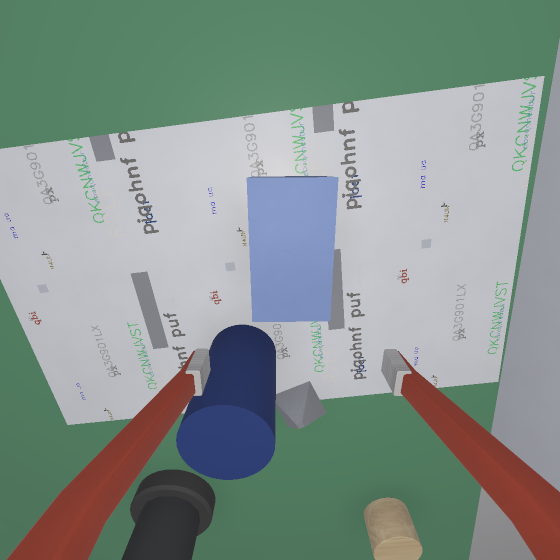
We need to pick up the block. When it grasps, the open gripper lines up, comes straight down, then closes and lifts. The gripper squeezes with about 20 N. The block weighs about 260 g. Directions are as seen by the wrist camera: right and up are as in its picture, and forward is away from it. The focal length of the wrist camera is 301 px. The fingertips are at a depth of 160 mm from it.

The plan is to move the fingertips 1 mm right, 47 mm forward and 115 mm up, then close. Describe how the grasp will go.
It's held firmly, and lifts cleanly.

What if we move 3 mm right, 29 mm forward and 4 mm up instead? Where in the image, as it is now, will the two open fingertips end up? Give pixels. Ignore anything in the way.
(224, 340) and (370, 340)

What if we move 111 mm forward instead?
(238, 327) and (339, 327)
